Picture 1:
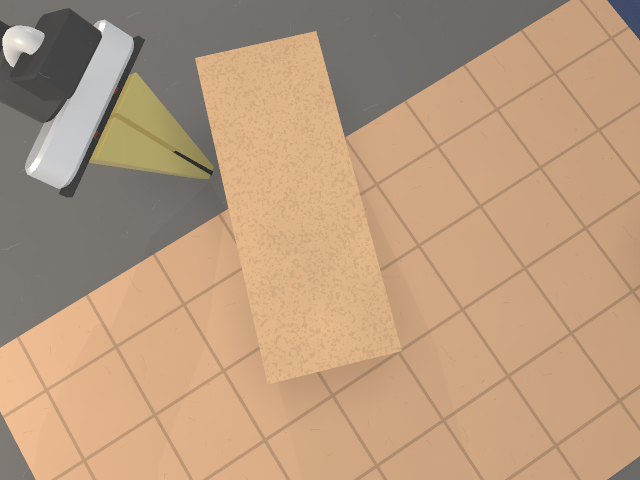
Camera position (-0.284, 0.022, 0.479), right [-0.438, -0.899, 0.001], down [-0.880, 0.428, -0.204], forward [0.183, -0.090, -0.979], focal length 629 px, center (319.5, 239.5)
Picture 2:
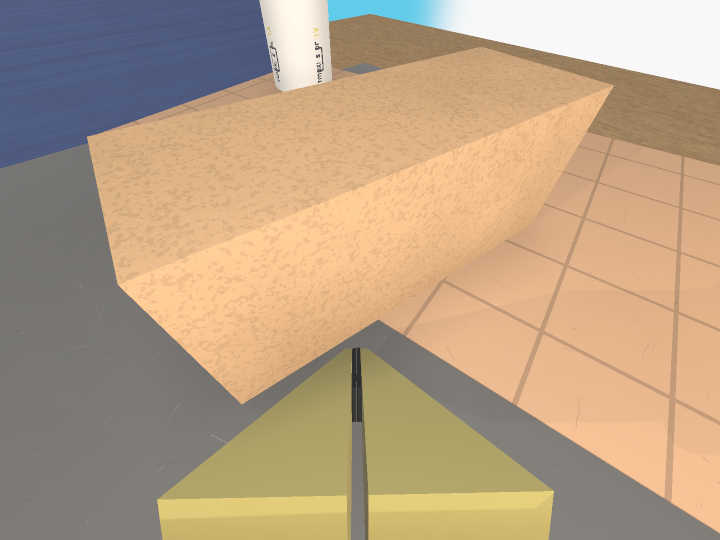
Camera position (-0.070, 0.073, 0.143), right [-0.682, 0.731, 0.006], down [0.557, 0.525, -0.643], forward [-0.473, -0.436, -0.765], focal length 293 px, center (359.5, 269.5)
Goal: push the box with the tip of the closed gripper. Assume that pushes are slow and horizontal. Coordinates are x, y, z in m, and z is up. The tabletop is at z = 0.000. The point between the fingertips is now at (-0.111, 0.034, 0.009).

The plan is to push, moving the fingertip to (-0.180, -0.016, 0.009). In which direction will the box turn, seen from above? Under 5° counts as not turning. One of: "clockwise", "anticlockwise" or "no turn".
clockwise

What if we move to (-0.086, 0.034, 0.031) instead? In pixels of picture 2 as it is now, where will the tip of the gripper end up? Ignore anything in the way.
(311, 382)
